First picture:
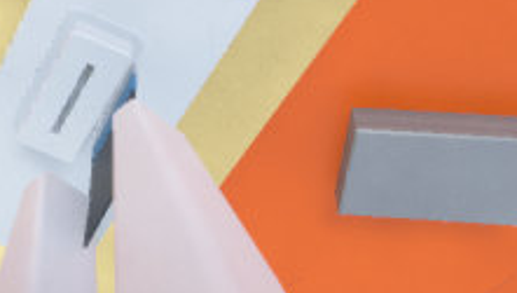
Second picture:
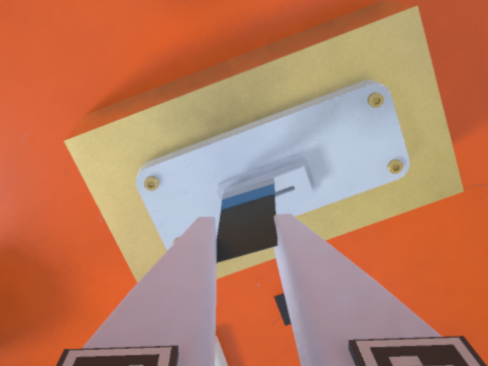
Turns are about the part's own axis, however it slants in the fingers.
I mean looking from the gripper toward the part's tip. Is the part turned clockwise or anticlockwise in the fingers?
Anticlockwise
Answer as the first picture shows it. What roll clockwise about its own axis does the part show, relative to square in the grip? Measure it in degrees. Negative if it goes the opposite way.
-19.8
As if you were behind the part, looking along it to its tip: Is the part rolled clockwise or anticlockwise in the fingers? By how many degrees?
19.8 degrees anticlockwise
